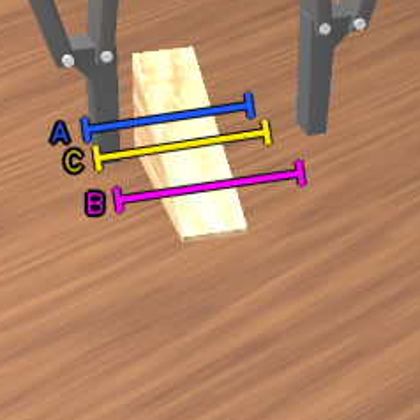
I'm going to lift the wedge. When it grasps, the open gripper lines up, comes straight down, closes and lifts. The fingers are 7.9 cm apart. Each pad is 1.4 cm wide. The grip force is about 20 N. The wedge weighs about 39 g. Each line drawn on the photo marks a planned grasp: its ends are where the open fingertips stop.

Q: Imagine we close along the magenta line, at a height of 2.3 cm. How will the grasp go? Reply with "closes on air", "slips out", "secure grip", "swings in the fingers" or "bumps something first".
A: closes on air
